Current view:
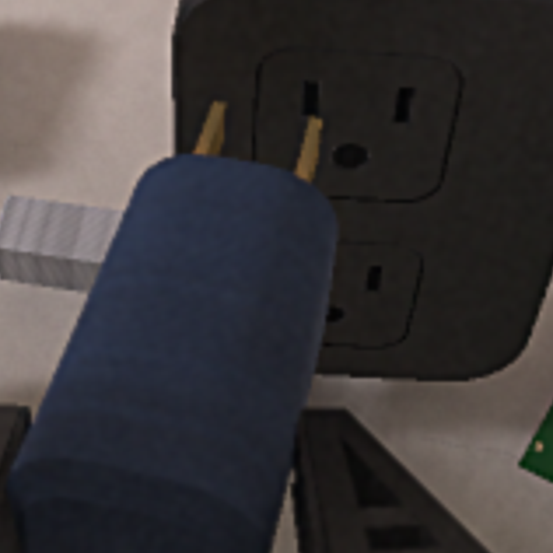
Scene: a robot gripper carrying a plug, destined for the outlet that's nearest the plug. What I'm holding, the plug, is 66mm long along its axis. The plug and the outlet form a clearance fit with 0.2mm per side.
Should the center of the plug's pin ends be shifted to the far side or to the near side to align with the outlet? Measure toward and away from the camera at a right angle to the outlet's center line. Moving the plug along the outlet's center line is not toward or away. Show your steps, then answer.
Leading end at (264, 156), outlet at (353, 130)
Gap along the axis ≈ 7.8 mm
Pushed straight in, it lands at (268, 115)
Its miss has a component of 10.4 px to the near side
Scale that way ≈ 4.97 px/mm
Offset = 10.4 / 4.97 = 2.1 mm
Answer: Far side
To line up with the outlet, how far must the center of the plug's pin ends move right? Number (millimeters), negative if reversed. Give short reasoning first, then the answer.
Leading end at (264, 156), outlet at (353, 130)
Gap along the axis ≈ 7.8 mm
Pushed straight in, it lands at (268, 115)
Its miss has a component of 85.7 px left
Scale that way ≈ 7.25 px/mm
Offset = 85.7 / 7.25 = 11.8 mm
Answer: 11.8
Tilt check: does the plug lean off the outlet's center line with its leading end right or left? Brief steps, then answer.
Leading end at (264, 156)
50 mm back along its center line: (168, 459)
If it were straight, that would be at (227, 496)
The difference has a component of 58.3 px left
At about 9.63 px/mm, that's 58.3 / 9.63 = 6.1 mm
Its tail end leans asin(6.1 / 50) = 7° that way, so its leading end points right
Answer: Right
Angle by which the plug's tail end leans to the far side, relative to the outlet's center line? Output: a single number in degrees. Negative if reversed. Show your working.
If it were straight, the plug would be seen about 48° from end-on
It's seen about 42° from end-on
Its tail end leans 48 - 42 = 6° to the near side, so its leading end points to the far side
Answer: -6
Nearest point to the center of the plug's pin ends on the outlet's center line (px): (352, 172)
